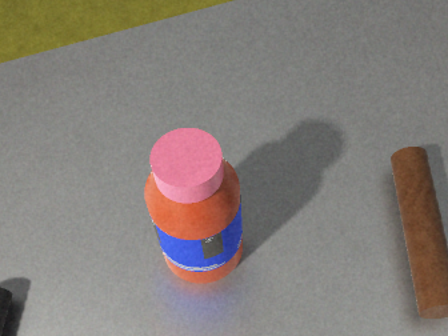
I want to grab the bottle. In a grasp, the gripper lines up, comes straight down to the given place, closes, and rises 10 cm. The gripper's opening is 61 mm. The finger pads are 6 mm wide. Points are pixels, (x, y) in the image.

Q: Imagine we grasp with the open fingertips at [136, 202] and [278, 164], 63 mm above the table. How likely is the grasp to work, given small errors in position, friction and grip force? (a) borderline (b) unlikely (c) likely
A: a
